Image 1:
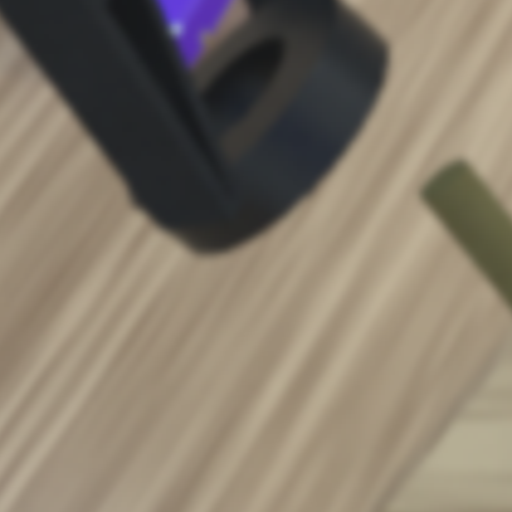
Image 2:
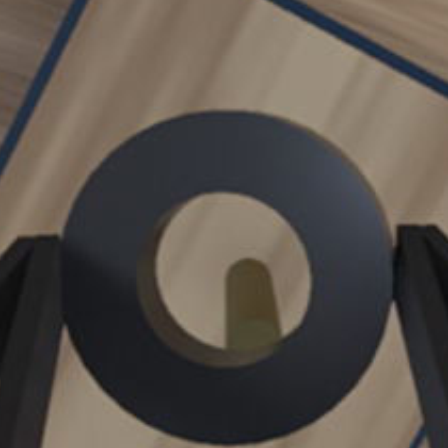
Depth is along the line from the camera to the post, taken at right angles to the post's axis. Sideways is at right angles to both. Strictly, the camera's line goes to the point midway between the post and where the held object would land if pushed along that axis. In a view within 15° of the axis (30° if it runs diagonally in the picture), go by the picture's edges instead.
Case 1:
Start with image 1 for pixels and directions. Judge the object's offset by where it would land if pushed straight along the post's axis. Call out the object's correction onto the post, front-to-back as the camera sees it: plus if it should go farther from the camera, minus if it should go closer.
-4.7 mm

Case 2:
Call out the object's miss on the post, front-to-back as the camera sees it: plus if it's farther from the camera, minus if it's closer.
+4.7 mm

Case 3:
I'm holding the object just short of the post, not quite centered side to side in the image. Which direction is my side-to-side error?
Leftward.

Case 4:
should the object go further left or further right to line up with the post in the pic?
further right

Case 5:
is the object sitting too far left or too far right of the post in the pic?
too far left

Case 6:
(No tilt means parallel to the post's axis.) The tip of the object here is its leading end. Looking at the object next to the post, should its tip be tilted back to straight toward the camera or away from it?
Its tip should be tilted back toward the camera.

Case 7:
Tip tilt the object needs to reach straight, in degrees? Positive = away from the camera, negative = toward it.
-6°

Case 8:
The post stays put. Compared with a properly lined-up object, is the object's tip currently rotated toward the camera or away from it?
The tip is rotated 6° away from the camera.

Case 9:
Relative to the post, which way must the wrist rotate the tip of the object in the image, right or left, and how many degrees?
Left, 9 degrees
